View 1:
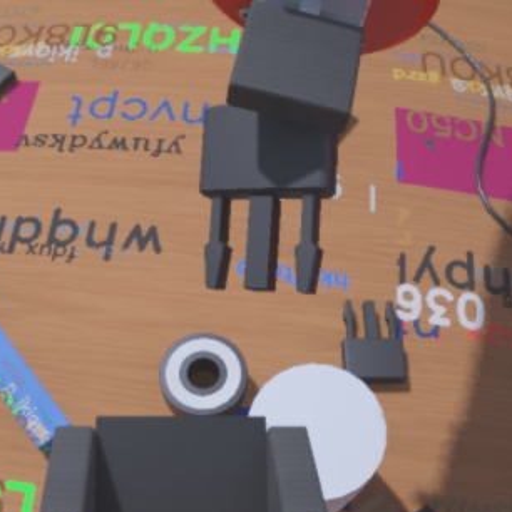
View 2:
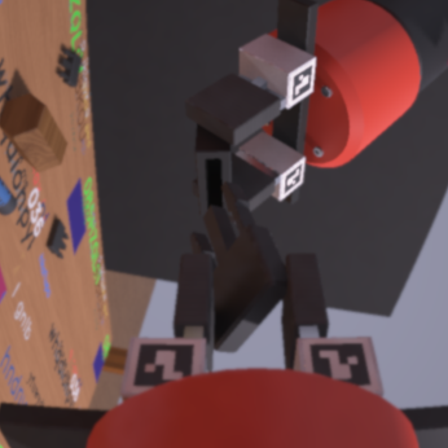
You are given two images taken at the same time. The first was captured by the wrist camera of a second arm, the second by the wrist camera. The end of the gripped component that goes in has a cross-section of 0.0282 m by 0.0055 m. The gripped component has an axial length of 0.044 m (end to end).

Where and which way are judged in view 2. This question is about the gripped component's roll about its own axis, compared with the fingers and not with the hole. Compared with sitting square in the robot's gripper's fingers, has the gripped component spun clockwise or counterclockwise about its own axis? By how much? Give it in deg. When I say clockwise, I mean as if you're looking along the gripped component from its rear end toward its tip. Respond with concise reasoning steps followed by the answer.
Across its tip, its midline runs from (206, 210) to (220, 213)
Square in the fingers, that would run from (205, 213) to (222, 210)
So it's rolled about 30° clockwise
Final answer: clockwise, 30 deg

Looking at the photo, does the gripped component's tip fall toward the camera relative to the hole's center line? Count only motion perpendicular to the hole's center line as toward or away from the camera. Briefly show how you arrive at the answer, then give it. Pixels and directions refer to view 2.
View 2: tip at (213, 212), hole at (214, 185)
View 1: tip at (259, 291), hole at (180, 420)
Let g be the gap along the axis, d the offset away from view 2's camera, and s the offset to the right in view 2
s ≈ 0.1 mm
In view 2 it looks 8.5 mm out along the axis: 0.72 g + 0.7 d = 8.5
In view 1 it looks 18.0 mm across the axis (right is positive): -1.0 d - 0.03 s = 18.0
Solving: g = 29.3 mm, d = -18.0 mm
Final answer: yes

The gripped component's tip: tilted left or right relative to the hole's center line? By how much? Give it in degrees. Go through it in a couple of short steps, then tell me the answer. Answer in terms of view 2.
Tip at (213, 212)
30 mm back along its center line: (238, 282)
If it were straight, that would be at (211, 289)
The difference has a component of 27.0 px right
At about 3.46 px/mm, that's 27.0 / 3.46 = 7.8 mm
Its rear end leans asin(7.8 / 30) = 15° that way, so its tip points left
Final answer: left, 15 deg

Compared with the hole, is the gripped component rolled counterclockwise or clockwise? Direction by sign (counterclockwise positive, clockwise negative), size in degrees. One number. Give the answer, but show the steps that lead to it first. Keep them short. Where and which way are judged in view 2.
Across its tip, its midline runs from (206, 210) to (220, 213)
Matched to the hole, that would run from (205, 213) to (222, 210)
So it's rolled about 31° clockwise
Final answer: -31

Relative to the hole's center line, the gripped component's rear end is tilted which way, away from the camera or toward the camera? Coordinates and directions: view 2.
toward

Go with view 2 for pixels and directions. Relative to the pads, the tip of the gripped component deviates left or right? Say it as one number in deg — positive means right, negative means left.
-15
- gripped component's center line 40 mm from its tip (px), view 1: (269, 122)
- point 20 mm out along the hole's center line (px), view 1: (180, 331)
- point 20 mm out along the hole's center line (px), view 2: (212, 225)
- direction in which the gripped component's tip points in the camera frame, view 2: [-0.24, -0.70, 0.68]
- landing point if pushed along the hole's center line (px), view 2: (215, 151)
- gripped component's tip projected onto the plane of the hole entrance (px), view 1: (263, 419)
